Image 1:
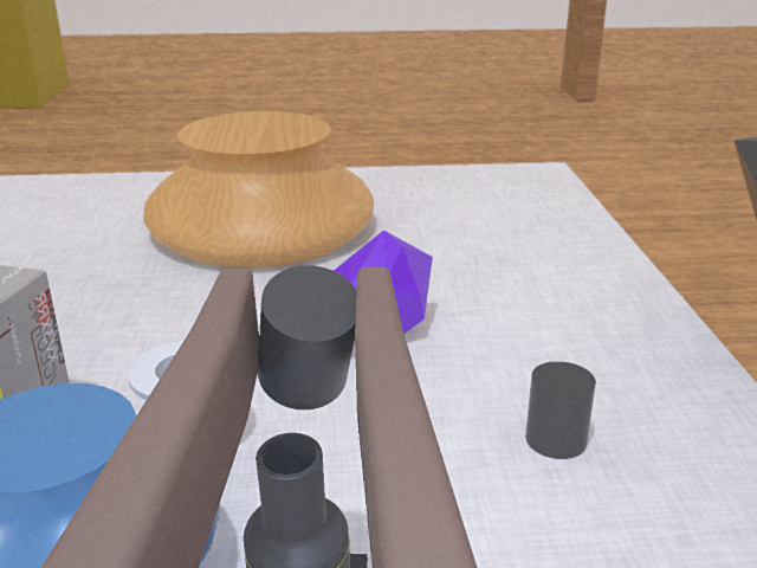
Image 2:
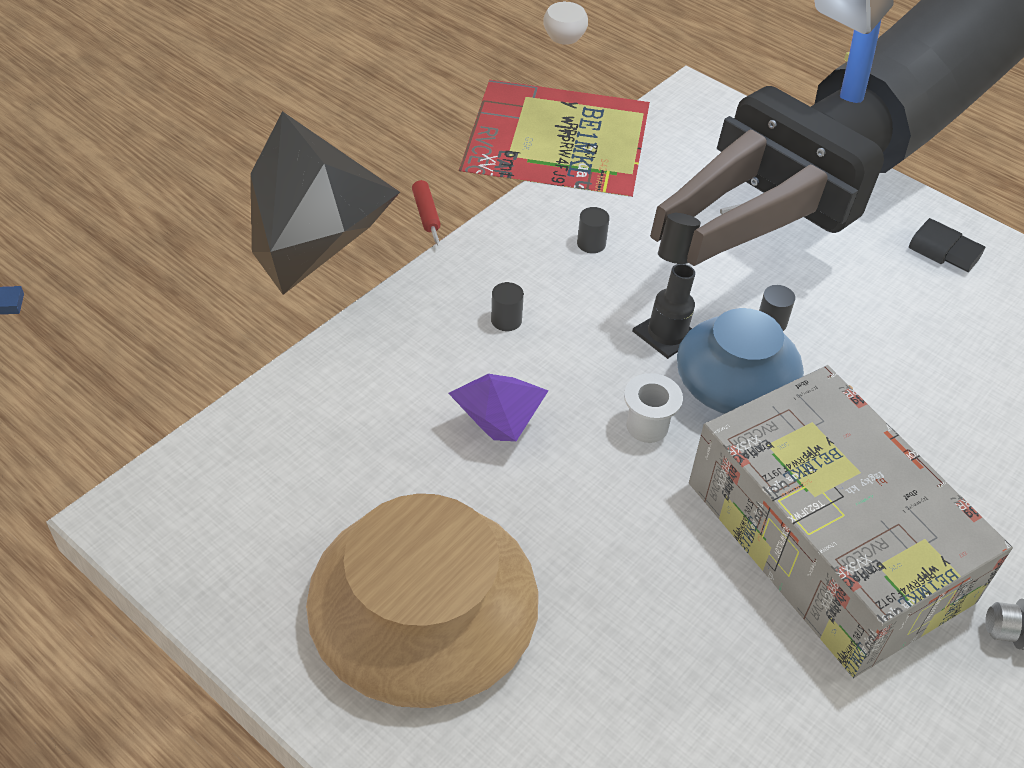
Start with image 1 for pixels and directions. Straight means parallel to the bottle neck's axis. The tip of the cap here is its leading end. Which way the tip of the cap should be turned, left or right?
It should be turned to the right.
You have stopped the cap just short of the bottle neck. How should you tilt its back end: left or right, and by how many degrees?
Left, 6°
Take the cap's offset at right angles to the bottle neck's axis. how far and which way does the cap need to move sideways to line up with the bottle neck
4.0 mm left
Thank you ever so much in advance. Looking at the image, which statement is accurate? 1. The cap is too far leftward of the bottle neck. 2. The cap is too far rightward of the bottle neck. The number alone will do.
2
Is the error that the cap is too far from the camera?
Yes
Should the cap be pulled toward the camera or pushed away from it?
pulled
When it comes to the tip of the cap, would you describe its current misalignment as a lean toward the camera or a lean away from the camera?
Away
